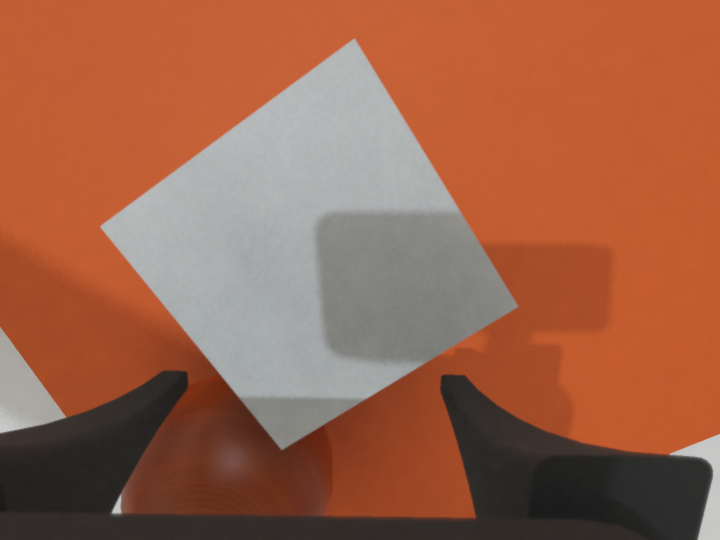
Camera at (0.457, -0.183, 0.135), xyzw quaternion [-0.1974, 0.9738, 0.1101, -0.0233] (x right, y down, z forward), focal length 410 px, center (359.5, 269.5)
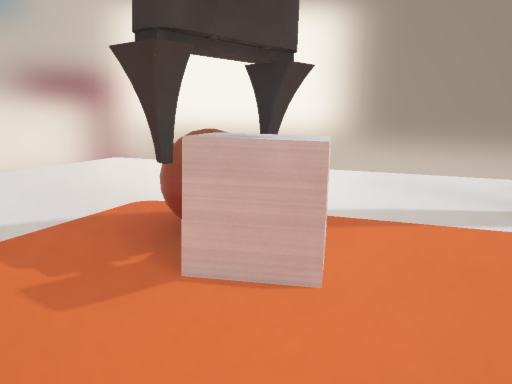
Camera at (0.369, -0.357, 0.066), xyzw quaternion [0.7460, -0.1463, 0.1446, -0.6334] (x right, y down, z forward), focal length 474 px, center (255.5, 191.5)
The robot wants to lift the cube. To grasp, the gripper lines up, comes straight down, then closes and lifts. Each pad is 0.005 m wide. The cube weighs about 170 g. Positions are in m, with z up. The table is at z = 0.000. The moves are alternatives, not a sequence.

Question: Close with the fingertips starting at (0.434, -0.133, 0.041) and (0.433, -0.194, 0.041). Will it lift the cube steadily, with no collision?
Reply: No.

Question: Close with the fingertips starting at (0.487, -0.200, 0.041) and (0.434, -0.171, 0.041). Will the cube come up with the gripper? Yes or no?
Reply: No
